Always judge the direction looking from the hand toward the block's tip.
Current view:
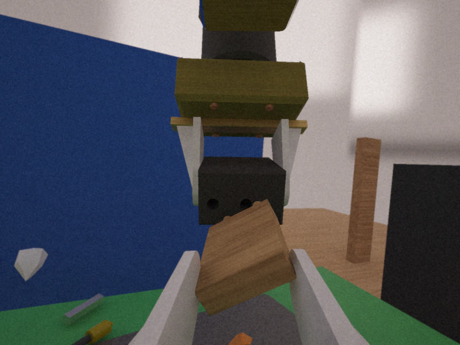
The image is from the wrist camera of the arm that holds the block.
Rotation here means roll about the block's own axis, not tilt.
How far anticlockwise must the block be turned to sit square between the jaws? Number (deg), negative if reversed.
-27
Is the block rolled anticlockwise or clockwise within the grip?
Anticlockwise
